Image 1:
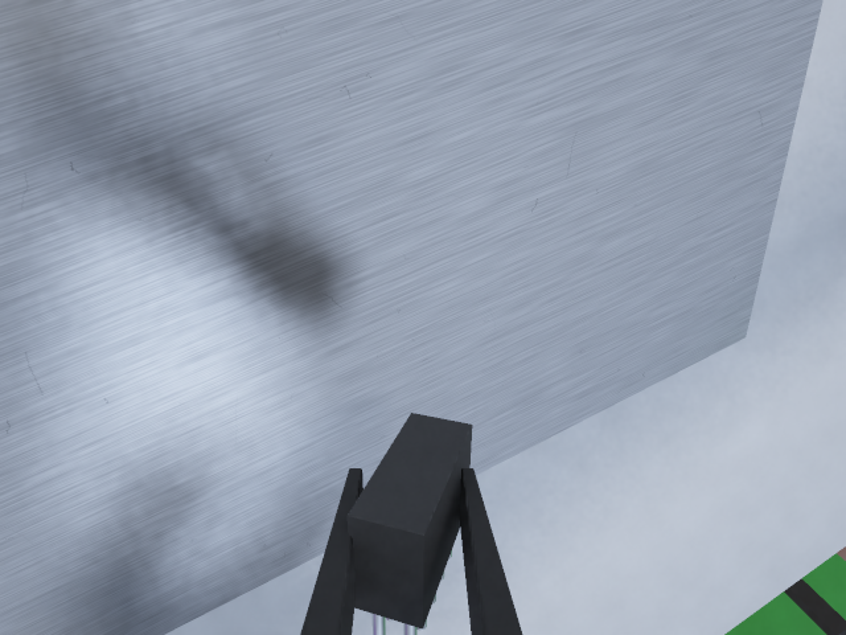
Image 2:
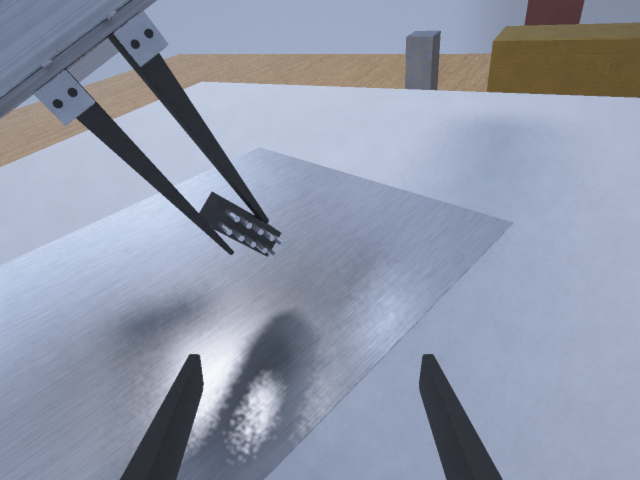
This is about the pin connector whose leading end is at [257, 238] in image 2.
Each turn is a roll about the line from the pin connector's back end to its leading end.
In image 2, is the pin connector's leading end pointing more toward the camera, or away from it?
toward
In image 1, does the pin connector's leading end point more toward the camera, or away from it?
away
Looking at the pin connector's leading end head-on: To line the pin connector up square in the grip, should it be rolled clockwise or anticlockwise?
clockwise
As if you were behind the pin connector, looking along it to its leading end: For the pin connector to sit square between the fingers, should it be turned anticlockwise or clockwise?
anticlockwise
